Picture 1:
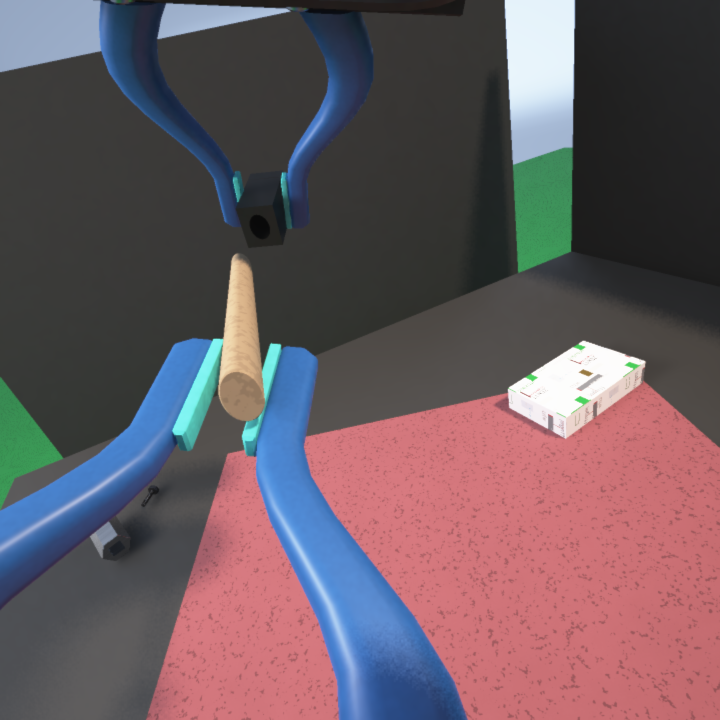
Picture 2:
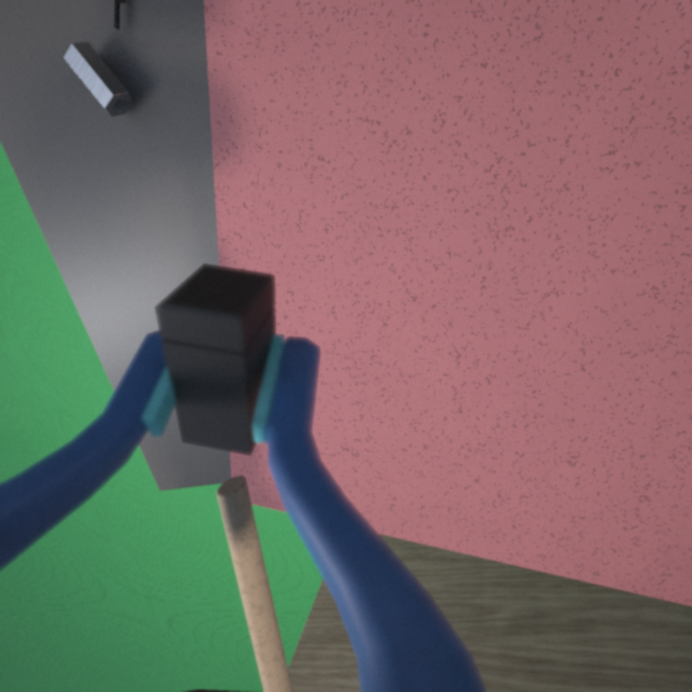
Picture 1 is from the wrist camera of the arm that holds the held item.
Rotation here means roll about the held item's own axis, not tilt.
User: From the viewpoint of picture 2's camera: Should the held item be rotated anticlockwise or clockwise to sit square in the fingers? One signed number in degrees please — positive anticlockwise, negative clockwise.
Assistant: 20

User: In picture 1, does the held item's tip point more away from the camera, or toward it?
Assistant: away
